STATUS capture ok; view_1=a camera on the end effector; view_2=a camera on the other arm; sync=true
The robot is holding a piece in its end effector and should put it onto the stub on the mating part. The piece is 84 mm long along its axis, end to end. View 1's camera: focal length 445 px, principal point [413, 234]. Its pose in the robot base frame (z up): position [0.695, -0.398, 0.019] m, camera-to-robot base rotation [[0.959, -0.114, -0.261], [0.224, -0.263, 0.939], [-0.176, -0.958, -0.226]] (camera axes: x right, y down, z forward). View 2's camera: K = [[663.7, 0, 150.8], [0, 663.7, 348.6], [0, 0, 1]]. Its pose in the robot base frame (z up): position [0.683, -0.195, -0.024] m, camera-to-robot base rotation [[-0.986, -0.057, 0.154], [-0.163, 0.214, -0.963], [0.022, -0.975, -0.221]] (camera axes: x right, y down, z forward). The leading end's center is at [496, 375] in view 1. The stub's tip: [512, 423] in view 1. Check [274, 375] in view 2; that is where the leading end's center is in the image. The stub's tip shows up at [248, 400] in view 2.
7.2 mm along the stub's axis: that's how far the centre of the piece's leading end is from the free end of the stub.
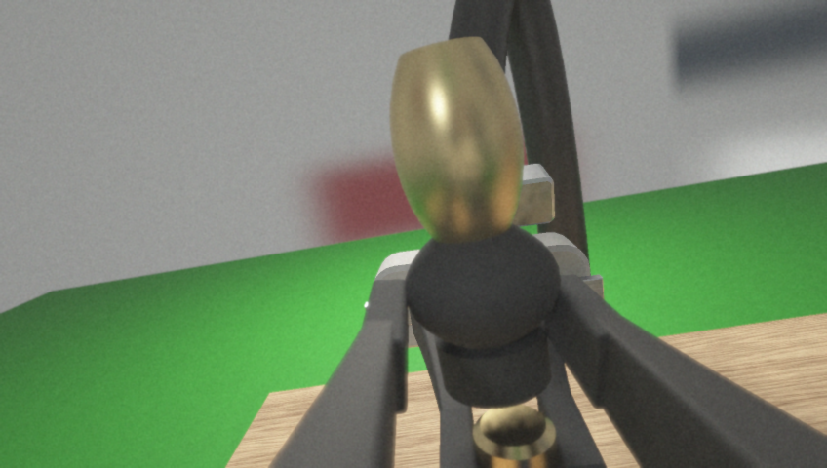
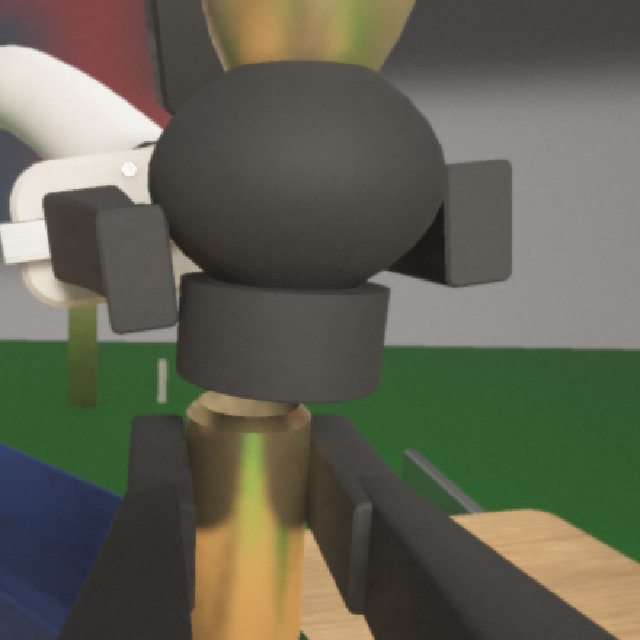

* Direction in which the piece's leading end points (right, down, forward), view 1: [0.19, 0.95, 0.23]
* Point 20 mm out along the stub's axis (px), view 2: [252, 278]
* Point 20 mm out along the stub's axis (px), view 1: [503, 351]
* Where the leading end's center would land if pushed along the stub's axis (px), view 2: [272, 422]
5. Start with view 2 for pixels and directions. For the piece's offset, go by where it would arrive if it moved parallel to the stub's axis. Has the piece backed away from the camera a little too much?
No
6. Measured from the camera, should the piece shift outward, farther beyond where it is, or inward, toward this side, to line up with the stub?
Outward
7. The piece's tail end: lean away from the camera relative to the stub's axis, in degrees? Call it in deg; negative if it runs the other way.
+1
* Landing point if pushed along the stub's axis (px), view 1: [499, 398]
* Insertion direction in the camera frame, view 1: [0.15, 0.96, 0.23]
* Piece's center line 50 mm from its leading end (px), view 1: [465, 195]
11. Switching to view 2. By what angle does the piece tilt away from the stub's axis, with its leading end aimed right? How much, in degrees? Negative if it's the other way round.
-2
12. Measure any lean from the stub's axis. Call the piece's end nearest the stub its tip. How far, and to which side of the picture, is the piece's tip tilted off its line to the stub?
2° to the left
